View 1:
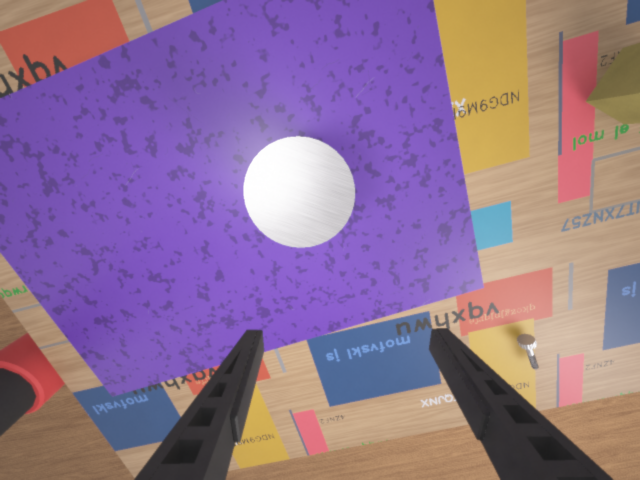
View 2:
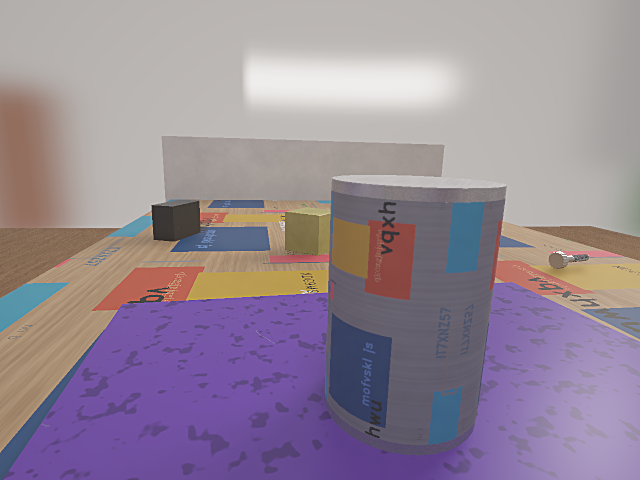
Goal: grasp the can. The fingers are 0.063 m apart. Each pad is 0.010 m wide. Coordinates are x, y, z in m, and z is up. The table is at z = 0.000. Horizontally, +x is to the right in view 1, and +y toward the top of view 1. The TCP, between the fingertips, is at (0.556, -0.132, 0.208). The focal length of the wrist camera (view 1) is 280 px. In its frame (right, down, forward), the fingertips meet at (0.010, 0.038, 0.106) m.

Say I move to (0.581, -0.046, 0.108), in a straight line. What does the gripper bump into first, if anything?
Nothing
